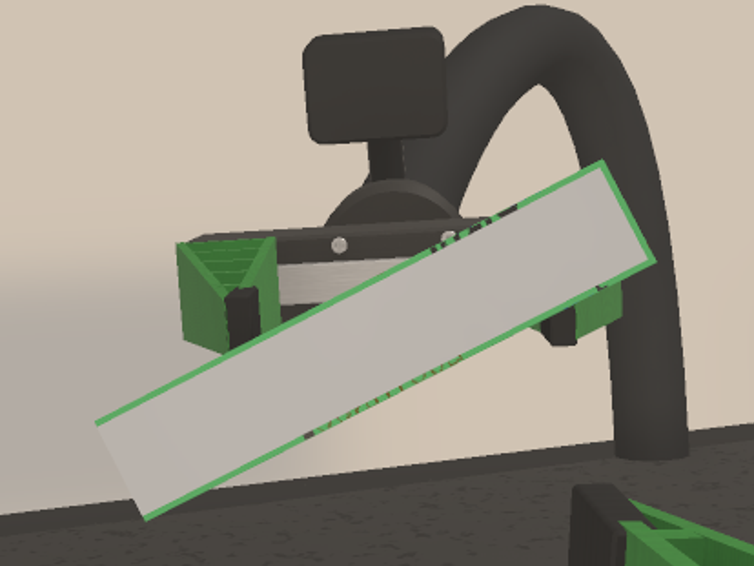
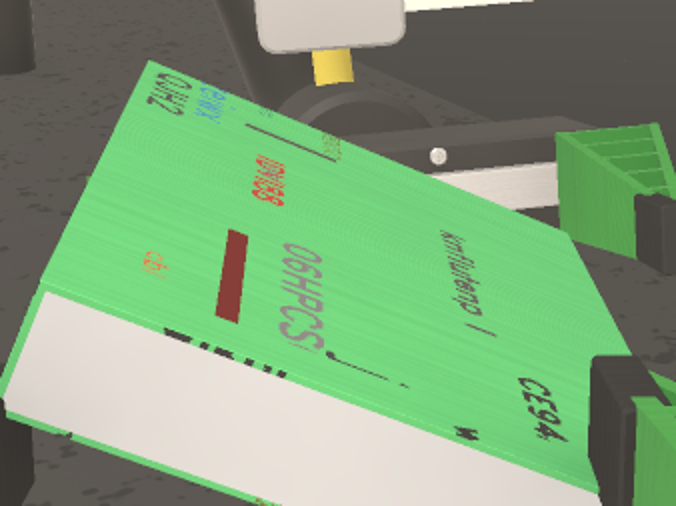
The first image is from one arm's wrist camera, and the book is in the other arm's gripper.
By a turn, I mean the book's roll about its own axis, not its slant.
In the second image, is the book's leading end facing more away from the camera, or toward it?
Away
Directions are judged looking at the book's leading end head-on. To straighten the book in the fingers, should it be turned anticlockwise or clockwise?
Clockwise
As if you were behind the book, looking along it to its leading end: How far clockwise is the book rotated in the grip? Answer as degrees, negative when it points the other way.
+24
